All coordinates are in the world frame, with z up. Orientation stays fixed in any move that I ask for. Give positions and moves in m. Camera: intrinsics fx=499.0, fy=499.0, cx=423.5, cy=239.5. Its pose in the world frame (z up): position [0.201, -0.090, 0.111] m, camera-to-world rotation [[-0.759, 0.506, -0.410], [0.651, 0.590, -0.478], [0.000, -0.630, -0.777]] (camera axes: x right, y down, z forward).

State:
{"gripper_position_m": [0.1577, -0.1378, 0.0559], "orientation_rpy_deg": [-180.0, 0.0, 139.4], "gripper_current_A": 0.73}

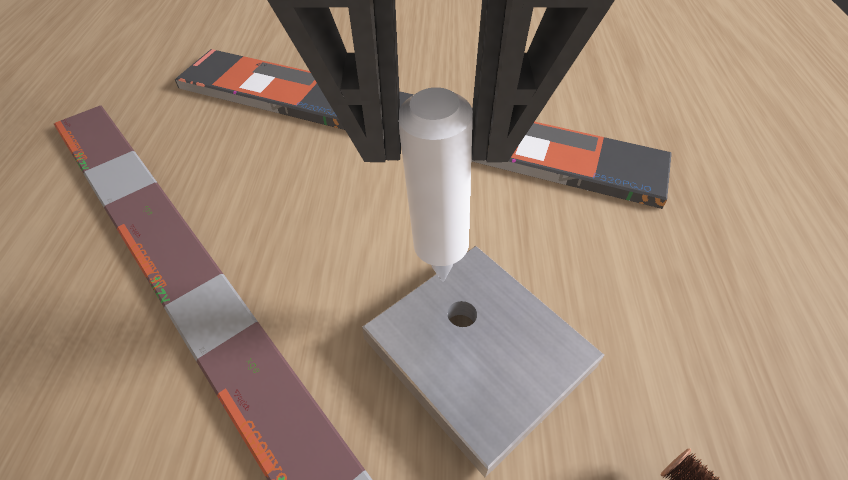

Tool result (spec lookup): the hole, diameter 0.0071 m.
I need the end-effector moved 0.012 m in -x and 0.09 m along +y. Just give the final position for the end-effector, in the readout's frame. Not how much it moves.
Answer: [0.1457, -0.0478, 0.0559]
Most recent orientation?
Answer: [-180.0, 0.0, 139.4]
